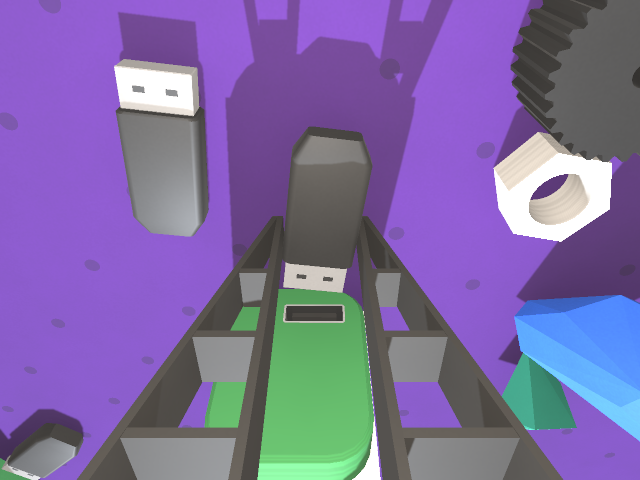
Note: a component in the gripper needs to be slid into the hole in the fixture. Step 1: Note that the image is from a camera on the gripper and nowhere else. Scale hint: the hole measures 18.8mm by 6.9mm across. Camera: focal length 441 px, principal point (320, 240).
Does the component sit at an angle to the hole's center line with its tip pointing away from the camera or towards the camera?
towards

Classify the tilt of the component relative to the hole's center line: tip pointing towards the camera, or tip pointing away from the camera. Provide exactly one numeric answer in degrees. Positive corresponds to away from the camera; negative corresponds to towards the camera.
-3.2

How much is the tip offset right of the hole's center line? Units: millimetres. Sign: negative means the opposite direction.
0

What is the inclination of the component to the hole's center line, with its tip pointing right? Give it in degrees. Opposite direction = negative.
-7.4

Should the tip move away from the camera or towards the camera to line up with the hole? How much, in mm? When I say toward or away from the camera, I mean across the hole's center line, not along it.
0 mm

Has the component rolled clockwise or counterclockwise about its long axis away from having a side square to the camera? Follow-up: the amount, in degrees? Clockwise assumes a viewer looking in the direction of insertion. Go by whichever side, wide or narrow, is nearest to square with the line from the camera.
4.8 degrees counterclockwise
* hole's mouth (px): (314, 313)
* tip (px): (312, 284)
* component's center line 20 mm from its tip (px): (320, 230)
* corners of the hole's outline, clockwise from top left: (286, 305), (342, 306), (343, 321), (285, 321)
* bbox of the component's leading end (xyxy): [283, 275, 342, 293]
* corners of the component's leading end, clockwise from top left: (284, 275), (341, 280), (342, 293), (283, 287)
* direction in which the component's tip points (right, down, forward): [-0.12, 0.83, 0.55]
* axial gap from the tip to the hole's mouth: 13 mm
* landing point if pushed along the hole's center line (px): (313, 313)
